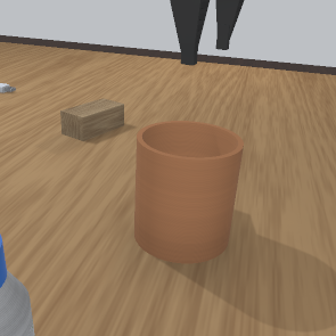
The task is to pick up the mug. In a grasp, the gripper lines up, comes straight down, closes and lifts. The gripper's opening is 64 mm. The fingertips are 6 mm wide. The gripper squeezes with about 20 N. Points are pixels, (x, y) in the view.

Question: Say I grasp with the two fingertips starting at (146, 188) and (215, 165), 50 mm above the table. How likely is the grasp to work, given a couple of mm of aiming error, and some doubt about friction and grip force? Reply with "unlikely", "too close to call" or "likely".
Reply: unlikely
